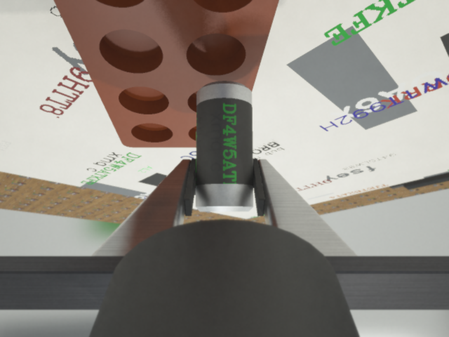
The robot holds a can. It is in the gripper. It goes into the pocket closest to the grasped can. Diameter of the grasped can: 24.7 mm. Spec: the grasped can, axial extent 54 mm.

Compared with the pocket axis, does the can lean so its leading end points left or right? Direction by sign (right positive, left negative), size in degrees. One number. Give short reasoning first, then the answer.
Leading end at x=224, y=90
50 mm back along its center line: x=224, y=202
If it were straight, that would be at x=229, y=197
The difference has a component of 5.4 px left
At about 2.44 px/mm, that's 5.4 / 2.44 = 2.2 mm
Its back end leans asin(2.2 / 50) = 3° that way, so its leading end points right
Final answer: 3
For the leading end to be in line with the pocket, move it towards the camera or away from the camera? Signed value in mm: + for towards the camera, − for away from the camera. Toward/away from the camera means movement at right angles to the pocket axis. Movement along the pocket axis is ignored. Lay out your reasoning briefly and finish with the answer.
Leading end at x=224, y=90, pocket at x=216, y=56
Gap along the axis ≈ 10.7 mm
Pushed straight in, it lands at x=223, y=71
Its miss has a component of 14.9 px away from the camera
Scale that way ≈ 1.52 px/mm
Offset = 14.9 / 1.52 = 9.8 mm
Final answer: 9.8
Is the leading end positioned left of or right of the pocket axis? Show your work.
Leading end at x=224, y=90, pocket at x=216, y=56
Gap along the axis ≈ 10.7 mm
Pushed straight in, it lands at x=223, y=71
Its miss has a component of 6.7 px right
Scale that way ≈ 2.23 px/mm
Offset = 6.7 / 2.23 = 3.0 mm
Final answer: Right
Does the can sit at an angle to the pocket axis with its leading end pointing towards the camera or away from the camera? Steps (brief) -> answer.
If it were straight, the can would be seen about 54° from end-on
It's seen about 68° from end-on
Its back end leans 68 - 54 = 14° away from the camera, so its leading end points towards the camera
Final answer: Towards
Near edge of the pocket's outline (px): x=214, y=33
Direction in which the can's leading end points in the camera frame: [0.00, -0.99, 0.14]
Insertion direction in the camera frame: [-0.04, -0.93, 0.37]
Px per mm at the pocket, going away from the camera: 1.6
